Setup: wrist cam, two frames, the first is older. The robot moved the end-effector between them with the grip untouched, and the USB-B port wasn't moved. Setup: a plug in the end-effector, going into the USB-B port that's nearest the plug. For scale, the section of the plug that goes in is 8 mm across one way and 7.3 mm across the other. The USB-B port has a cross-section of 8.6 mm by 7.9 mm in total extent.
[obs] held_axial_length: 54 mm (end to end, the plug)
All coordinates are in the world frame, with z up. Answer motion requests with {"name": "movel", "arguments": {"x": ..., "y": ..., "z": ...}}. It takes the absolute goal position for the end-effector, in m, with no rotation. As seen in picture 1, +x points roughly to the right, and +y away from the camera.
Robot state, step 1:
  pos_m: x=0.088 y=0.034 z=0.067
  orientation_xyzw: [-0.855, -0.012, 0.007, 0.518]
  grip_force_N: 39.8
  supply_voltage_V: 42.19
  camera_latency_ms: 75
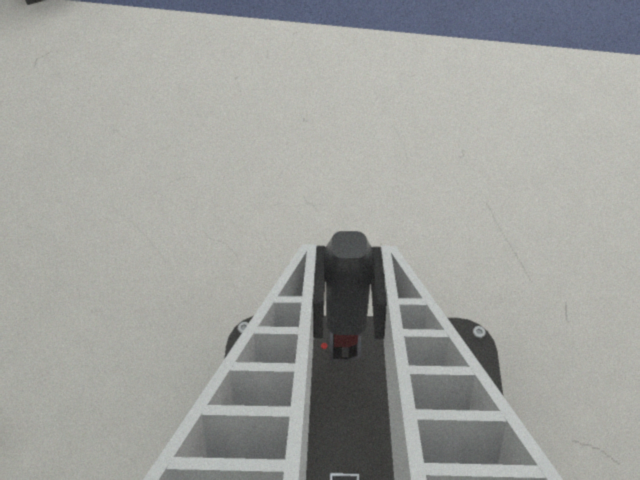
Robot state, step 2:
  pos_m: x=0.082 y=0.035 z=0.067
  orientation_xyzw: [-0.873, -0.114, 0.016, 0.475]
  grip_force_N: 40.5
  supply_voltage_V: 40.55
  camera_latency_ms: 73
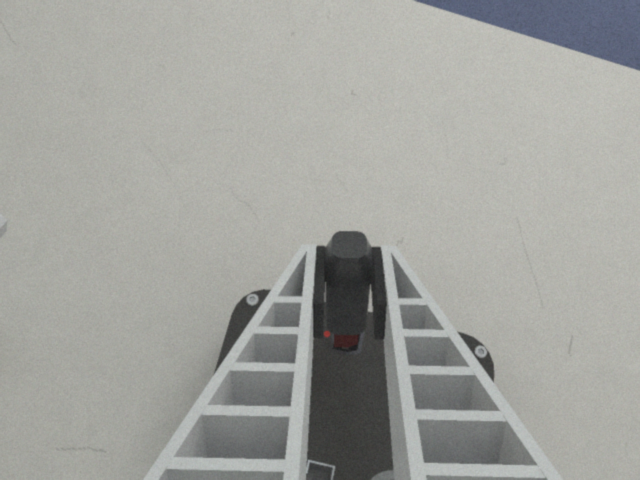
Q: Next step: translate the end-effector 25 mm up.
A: {"name": "movel", "arguments": {"x": 0.082, "y": 0.035, "z": 0.092}}

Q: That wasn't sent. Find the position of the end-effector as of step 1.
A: x=0.088 y=0.034 z=0.067
